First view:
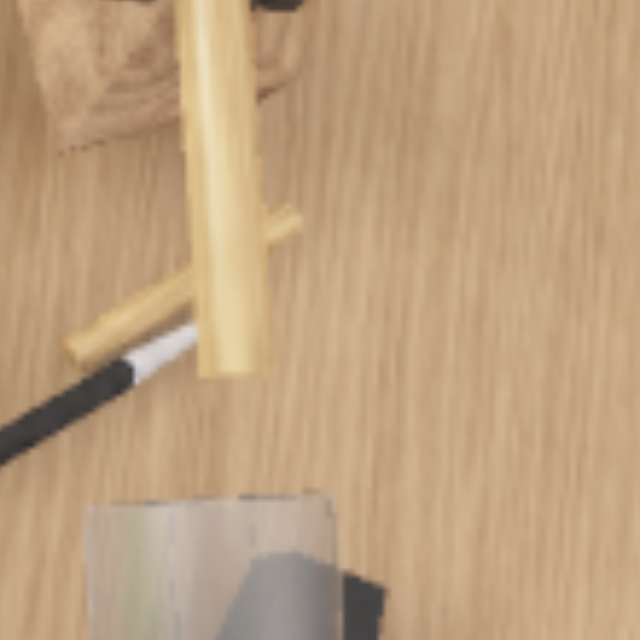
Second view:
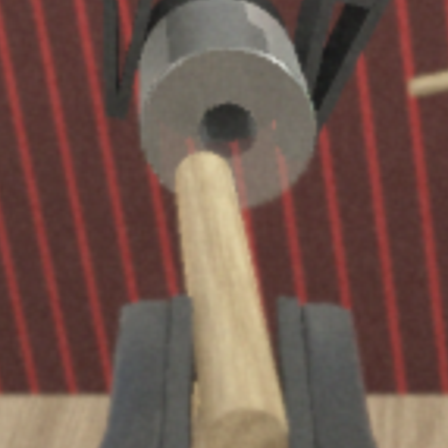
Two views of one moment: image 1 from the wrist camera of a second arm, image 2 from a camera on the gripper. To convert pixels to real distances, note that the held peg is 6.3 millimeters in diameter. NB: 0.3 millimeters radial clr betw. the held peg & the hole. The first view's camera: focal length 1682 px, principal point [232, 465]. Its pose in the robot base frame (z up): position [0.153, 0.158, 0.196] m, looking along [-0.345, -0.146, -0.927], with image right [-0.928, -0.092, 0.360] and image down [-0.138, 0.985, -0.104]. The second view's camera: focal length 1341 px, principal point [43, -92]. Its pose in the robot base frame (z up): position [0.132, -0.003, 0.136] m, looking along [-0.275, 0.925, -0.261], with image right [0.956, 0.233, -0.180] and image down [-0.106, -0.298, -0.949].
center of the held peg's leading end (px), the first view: [236, 376]
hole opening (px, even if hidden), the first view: [208, 499]
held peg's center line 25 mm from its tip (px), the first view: [217, 79]
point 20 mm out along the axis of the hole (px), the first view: [194, 258]
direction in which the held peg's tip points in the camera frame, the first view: [0.06, 1.00, 0.01]
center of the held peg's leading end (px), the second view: [203, 179]
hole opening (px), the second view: [227, 130]
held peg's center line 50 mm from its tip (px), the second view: [246, 438]
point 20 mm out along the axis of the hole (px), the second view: [240, 205]
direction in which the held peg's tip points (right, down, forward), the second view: [0.05, -0.19, 0.98]
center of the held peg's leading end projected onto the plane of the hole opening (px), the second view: [199, 142]
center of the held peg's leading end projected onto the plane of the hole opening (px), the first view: [244, 498]

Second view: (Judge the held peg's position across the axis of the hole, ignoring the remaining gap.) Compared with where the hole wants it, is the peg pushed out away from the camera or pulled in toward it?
Pushed out

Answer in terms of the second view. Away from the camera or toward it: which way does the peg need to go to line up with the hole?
toward

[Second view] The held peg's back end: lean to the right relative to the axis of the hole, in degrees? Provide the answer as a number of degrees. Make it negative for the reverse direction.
1

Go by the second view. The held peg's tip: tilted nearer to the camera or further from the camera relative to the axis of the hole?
further

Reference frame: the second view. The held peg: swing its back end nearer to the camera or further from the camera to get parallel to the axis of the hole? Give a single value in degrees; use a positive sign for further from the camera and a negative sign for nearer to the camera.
2
